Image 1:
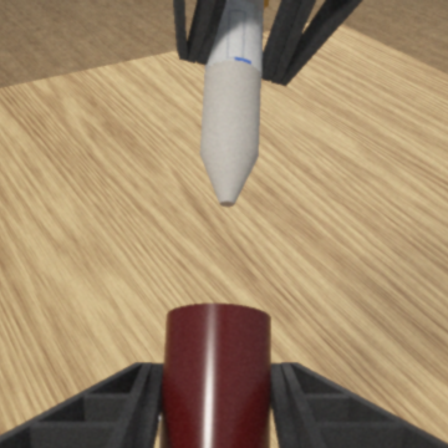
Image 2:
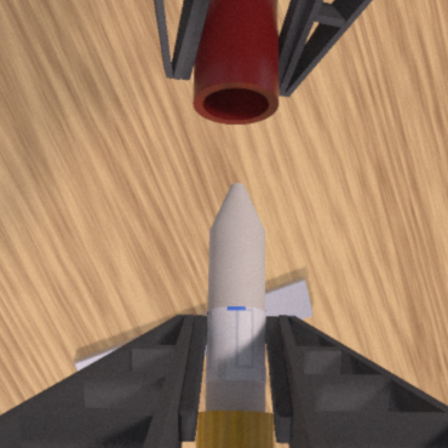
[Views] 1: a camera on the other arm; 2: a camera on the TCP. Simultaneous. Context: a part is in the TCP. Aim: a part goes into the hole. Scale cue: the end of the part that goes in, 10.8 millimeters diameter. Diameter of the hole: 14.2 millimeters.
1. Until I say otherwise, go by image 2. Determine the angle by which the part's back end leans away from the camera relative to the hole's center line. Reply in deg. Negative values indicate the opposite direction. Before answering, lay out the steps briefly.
Tip at [237, 185]
30 mm back along its center line: [236, 335]
If it were straight, that would be at [236, 337]
The difference has a component of 1.1 px nearer to the camera
At about 0.78 px/mm, that's 1.1 / 0.78 = 1.4 mm
Its back end leans asin(1.4 / 30) = 3° that way, so its tip points further from the camera
Answer: -3
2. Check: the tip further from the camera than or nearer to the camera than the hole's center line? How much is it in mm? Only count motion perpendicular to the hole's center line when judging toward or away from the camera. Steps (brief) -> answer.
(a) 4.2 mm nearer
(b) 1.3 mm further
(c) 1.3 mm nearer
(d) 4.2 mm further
Image 2: tip at [237, 185], hole at [235, 105]
Image 1: tip at [226, 204], hole at [218, 318]
Let g be the gap along the axis, d the offset away from image 2's camera, and s the offset to the right in image 2
s ≈ 0.5 mm
In image 2 it looks 15.7 mm out along the axis: 0.88 g + 0.48 d = 15.7
In image 1 it looks 20.4 mm out along the axis: 0.96 g - 0.25 d + 0.09 s = 20.4
Solving: g = 20.1 mm, d = -4.2 mm
Answer: a
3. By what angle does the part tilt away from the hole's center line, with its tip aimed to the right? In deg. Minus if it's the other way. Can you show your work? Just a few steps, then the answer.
Tip at [237, 185]
30 mm back along its center line: [236, 335]
If it were straight, that would be at [236, 337]
The difference has a component of 0.3 px to the left
At about 5.43 px/mm, that's 0.3 / 5.43 = 0.1 mm
Its back end leans asin(0.1 / 30) = 0° that way
Answer: 0
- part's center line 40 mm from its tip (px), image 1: [235, 13]
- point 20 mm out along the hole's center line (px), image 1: [221, 213]
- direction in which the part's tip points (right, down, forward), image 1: [-0.05, 0.96, -0.26]
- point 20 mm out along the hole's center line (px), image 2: [235, 192]
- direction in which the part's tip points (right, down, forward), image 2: [0.02, -0.94, 0.33]
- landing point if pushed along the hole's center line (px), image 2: [238, 95]
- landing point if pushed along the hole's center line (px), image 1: [223, 312]
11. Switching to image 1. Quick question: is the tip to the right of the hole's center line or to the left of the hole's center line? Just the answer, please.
right
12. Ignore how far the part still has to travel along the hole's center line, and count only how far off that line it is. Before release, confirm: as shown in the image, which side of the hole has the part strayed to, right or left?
Right
